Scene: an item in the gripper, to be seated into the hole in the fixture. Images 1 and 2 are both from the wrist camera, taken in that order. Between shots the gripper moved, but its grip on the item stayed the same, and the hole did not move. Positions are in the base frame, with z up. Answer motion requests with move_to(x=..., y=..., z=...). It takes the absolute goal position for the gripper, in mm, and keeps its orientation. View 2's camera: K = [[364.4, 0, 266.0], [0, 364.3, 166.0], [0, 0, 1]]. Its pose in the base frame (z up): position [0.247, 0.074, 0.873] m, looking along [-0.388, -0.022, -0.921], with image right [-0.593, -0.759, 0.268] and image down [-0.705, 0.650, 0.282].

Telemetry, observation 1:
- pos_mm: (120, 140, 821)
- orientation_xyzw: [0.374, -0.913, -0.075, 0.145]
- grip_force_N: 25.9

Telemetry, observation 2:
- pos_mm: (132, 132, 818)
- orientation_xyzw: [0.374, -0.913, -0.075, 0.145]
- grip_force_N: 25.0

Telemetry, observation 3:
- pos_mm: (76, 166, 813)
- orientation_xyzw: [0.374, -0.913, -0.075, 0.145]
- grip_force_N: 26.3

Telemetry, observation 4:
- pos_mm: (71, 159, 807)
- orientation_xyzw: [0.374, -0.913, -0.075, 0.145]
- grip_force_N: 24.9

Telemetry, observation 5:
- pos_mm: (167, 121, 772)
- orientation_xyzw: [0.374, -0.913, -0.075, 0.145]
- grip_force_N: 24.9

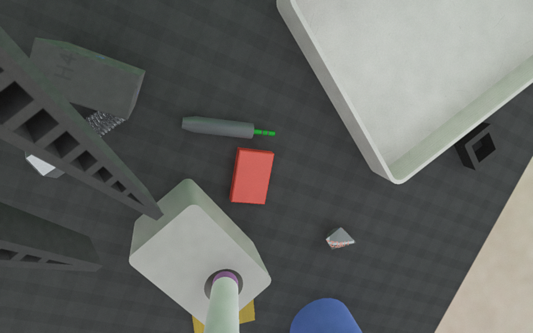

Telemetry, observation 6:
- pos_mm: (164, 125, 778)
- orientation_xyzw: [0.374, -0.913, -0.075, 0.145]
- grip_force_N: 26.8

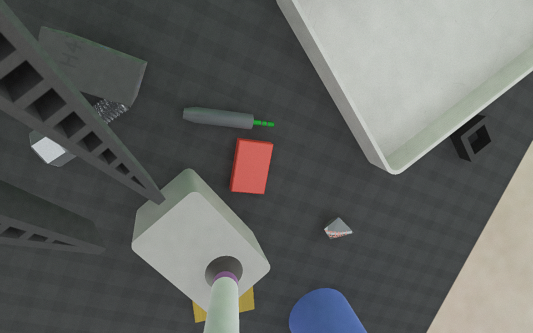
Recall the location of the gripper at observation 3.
(76, 166, 813)
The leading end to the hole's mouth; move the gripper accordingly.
move_to(x=165, y=124, z=770)
